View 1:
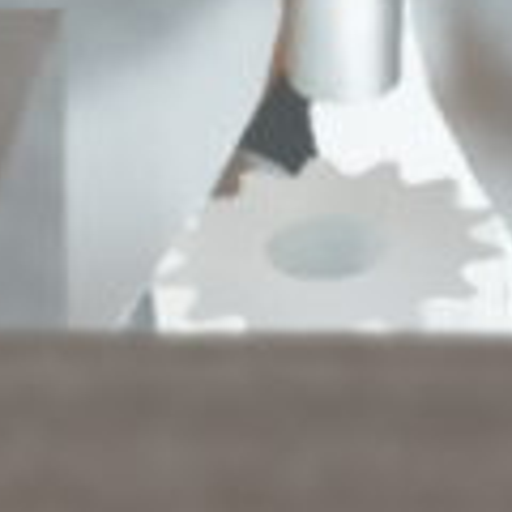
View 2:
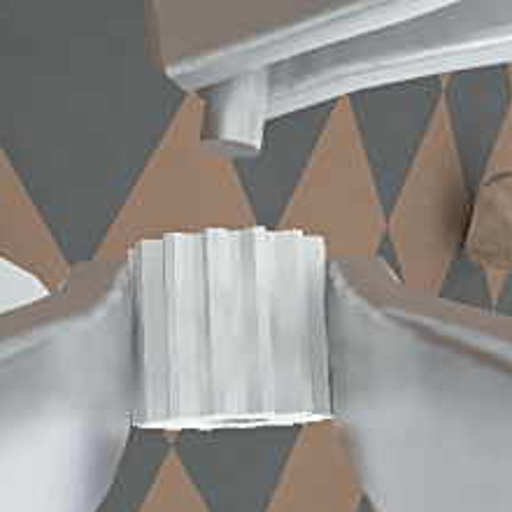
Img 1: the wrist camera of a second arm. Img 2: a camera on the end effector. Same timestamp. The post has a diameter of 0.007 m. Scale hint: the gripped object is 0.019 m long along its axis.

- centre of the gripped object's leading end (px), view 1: [326, 246]
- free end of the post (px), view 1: [345, 70]
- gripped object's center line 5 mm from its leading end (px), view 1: [332, 318]
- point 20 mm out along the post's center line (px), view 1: [345, 333]
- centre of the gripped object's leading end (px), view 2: [226, 247]
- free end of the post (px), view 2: [229, 148]
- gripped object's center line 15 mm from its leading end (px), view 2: [232, 385]
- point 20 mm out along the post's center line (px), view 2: [207, 323]
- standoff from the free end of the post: 11.7 mm
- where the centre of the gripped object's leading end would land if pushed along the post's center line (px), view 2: [239, 145]
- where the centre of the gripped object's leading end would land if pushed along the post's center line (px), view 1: [326, 87]
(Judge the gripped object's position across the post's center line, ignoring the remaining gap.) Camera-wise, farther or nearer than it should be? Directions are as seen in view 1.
Nearer
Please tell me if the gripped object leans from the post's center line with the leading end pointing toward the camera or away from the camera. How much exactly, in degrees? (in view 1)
away, 9 degrees
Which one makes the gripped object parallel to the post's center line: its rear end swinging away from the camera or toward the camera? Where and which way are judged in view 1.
away
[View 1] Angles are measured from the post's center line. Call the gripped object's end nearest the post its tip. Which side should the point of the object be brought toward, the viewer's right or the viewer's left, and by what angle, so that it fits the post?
The viewer's right, 4°
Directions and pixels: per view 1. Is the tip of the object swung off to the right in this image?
No.
